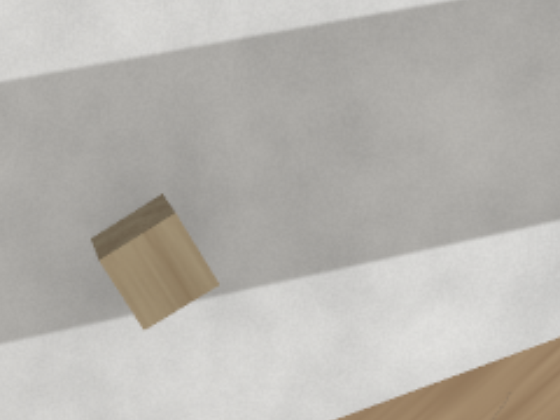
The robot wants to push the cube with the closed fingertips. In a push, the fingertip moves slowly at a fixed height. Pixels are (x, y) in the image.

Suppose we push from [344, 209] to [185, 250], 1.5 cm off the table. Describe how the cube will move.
It slides along with almost no turn.
